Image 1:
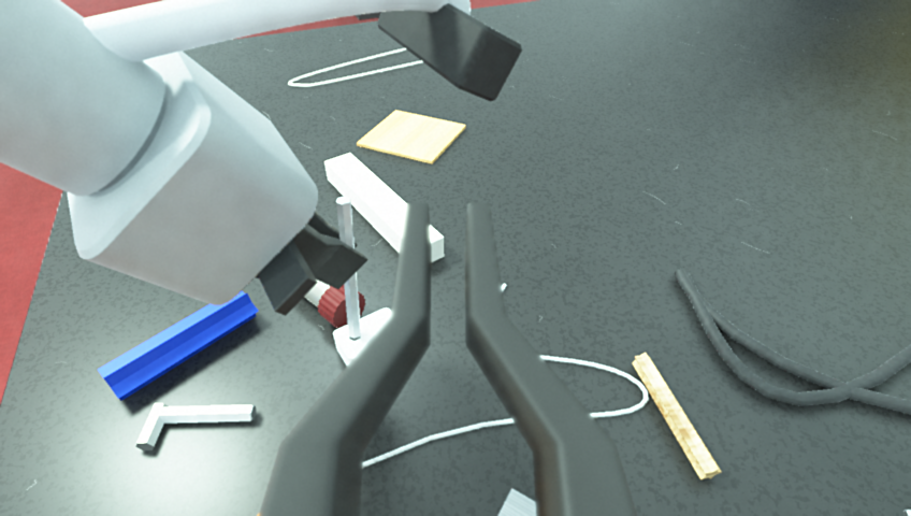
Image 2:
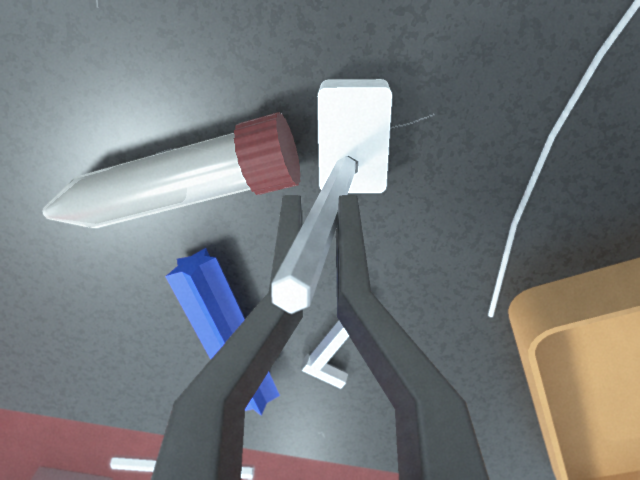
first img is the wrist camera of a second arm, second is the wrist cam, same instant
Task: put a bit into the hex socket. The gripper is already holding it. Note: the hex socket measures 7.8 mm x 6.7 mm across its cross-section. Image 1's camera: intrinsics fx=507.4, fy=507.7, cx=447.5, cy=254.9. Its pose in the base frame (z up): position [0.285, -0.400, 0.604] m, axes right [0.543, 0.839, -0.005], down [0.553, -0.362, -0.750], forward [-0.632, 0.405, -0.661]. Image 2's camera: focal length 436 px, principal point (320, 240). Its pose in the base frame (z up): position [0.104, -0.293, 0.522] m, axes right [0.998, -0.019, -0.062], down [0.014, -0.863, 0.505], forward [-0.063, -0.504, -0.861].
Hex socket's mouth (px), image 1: (354, 336)
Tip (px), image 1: (355, 334)
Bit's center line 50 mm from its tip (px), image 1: (348, 259)
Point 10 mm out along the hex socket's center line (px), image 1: (352, 324)
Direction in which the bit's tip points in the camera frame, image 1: [-0.04, 0.84, 0.55]
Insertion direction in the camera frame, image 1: [0.00, 0.75, 0.66]
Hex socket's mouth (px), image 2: (348, 166)
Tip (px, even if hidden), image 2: (346, 166)
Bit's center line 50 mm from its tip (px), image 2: (322, 220)
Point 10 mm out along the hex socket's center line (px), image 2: (347, 178)
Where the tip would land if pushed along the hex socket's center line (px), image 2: (346, 165)
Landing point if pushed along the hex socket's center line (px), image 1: (355, 335)
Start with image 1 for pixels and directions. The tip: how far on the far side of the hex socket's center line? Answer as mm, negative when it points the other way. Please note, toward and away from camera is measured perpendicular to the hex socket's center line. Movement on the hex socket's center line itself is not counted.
1
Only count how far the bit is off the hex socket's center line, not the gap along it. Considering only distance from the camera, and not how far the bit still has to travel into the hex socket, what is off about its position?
It is too far from the camera
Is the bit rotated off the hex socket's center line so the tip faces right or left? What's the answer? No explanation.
Left
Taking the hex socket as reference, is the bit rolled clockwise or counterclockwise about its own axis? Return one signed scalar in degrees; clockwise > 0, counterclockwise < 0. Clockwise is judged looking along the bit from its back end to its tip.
1
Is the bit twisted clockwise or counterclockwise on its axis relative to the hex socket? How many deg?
Clockwise, 1°
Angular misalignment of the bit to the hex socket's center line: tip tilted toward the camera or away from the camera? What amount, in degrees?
Toward, 7°
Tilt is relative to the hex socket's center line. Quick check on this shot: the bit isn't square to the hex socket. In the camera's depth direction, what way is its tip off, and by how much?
Toward the camera, 7°
